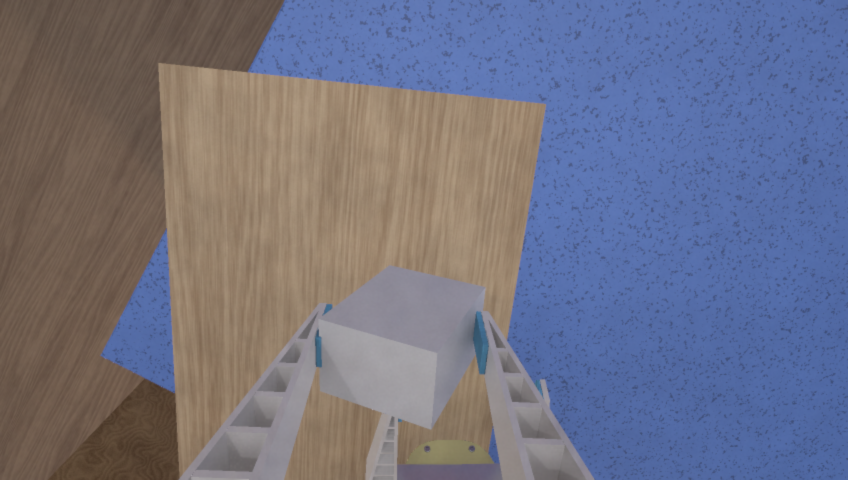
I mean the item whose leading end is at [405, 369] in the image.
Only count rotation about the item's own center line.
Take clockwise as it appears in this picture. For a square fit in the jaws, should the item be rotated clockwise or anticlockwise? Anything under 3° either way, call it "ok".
anticlockwise
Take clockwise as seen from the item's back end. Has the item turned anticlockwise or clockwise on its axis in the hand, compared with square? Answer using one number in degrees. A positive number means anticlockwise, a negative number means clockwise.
-23.7
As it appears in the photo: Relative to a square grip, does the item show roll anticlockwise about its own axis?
no
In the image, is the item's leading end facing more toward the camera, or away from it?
away
